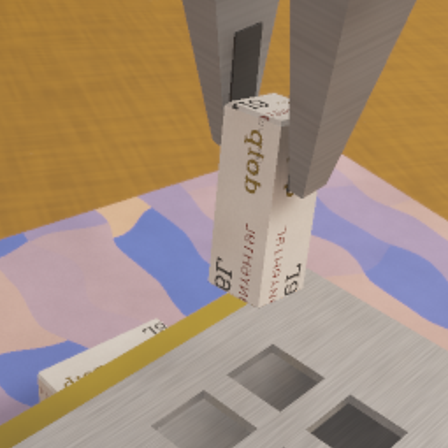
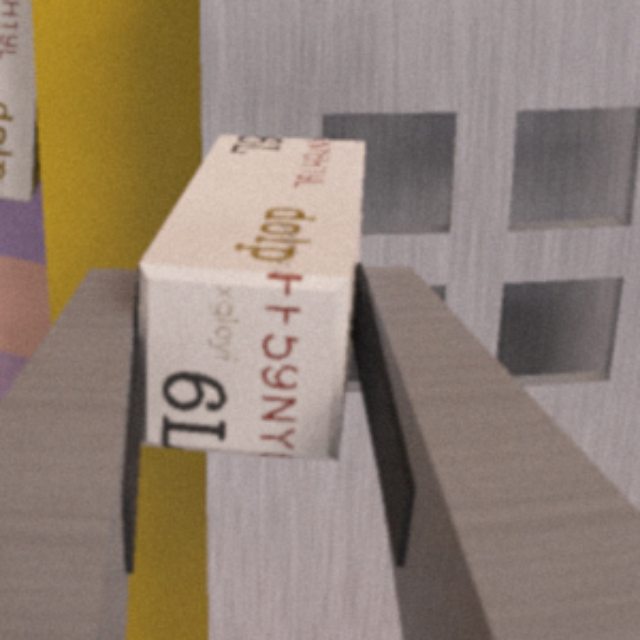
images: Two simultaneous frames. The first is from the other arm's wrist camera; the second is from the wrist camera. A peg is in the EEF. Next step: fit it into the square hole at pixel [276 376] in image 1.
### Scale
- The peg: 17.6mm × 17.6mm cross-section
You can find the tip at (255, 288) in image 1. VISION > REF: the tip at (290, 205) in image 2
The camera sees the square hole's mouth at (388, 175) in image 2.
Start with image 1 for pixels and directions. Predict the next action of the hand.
Swing the peg's back end 9° closer to the camera, pivoting on its tip. Shift the peg 8.7 mm right and 11.8 mm closer to the camera. Then slide it straight in.
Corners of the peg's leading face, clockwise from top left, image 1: (213, 284), (253, 268), (297, 291), (257, 308)
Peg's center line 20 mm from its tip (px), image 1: (263, 218)
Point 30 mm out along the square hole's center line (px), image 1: (290, 287)
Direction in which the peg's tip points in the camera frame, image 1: [-0.12, 0.86, 0.49]
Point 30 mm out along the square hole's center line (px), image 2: (410, 274)
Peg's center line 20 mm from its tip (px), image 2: (274, 259)
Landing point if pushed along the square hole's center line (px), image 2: (289, 147)
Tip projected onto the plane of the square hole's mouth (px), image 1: (248, 343)
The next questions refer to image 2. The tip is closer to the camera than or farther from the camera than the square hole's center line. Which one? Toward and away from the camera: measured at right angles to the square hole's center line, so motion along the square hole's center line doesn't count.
Closer
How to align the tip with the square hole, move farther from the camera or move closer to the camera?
Farther
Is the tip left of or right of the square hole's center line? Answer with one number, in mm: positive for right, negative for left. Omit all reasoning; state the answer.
-13.2
